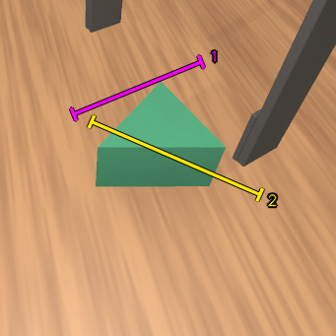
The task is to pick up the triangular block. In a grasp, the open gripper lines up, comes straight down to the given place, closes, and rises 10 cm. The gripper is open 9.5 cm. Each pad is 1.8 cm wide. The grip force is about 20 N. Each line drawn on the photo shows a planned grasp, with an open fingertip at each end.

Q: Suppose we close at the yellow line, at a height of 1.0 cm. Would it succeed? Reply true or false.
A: true
